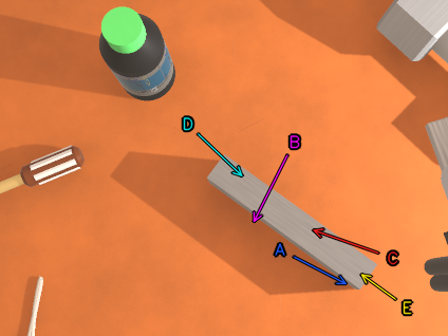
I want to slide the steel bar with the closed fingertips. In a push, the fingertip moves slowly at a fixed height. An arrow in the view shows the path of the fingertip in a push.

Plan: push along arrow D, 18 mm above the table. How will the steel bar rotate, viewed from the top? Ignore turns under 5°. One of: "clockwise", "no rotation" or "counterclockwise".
no rotation
